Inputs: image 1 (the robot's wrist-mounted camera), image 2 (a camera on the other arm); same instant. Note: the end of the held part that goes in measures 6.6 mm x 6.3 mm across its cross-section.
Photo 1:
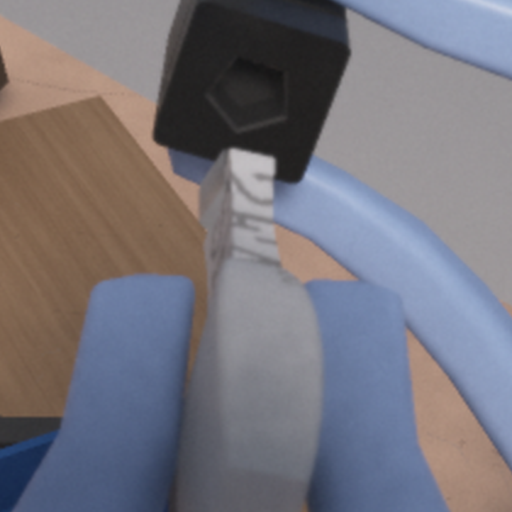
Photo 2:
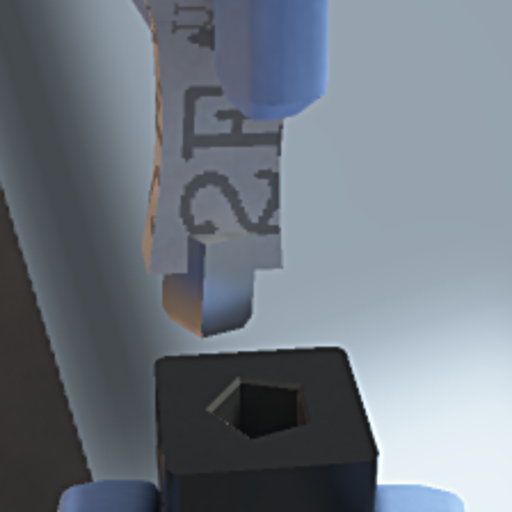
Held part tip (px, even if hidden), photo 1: x=238, y=176
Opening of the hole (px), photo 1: x=250, y=94
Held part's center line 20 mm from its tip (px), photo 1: x=241, y=293
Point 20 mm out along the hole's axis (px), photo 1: x=246, y=202
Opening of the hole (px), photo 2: x=261, y=405
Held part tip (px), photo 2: x=208, y=317
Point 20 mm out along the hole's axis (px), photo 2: x=265, y=170
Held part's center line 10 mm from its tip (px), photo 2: x=214, y=196
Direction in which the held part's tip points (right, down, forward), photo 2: [-0.07, 0.89, 0.46]
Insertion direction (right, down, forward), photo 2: [-0.02, 0.90, 0.45]
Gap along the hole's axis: 8 mm
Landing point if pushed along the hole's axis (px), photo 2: x=208, y=411
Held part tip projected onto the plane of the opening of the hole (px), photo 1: x=240, y=132

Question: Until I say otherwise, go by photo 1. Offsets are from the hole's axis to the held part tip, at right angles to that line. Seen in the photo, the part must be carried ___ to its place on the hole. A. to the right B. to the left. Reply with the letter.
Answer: A

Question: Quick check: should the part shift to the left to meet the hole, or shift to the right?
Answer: It should shift to the right.

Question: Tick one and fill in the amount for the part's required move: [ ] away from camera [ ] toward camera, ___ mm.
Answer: Toward camera, 4 mm

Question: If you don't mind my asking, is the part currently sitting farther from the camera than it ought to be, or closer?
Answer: farther

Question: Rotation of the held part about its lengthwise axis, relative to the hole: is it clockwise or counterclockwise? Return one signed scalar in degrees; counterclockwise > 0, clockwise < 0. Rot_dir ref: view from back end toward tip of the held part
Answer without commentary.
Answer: 4

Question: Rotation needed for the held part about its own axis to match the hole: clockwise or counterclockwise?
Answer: Clockwise

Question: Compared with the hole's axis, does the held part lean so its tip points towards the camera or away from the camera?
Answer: Away

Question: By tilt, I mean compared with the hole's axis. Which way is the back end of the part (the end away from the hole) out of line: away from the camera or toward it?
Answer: Toward it
